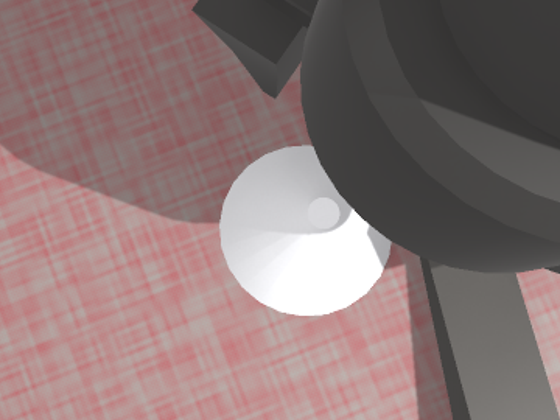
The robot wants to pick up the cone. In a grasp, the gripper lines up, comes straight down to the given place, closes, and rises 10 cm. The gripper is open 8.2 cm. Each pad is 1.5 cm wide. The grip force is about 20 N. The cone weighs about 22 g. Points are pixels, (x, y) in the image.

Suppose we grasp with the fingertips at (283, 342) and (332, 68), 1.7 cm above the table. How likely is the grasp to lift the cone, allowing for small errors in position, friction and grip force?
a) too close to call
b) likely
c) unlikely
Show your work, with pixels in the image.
Way in: clear.
The fingers overlap it by 1.0 cm from their tips.
They meet a corner or a slope.
That's too steep for friction to hold.
Answer: c
